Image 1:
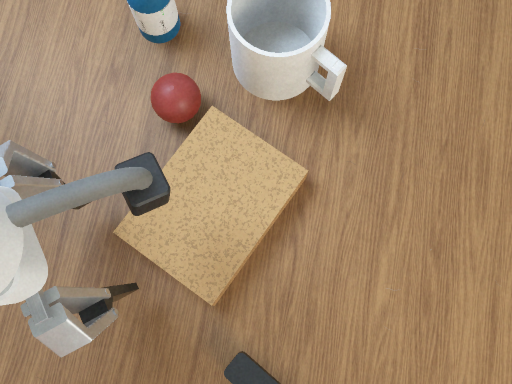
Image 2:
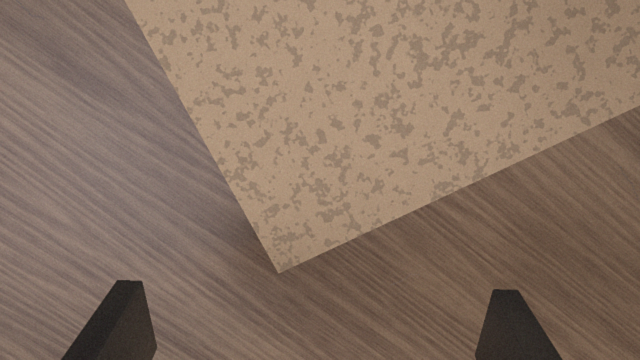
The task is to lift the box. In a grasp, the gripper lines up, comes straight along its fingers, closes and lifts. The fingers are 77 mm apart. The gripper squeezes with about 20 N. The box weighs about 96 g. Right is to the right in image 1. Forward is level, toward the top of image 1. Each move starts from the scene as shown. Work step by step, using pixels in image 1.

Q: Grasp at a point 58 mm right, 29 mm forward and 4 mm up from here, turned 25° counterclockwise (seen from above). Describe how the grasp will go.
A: Open fingertips: (142, 180) and (214, 238)
Their height above the table: 40 mm
Way in: clear.
Between the pads: nothing. They close 11 mm short of it.
Answer: The fingers miss it, and close on air.

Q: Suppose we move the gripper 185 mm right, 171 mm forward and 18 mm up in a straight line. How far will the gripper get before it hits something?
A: Path of the gripper's tip: (106, 245) to (330, 40)
Height above the table: 36 mm to 54 mm
After 164 mm, a finger hits the mug at (241, 60).
Answer: About 164 mm
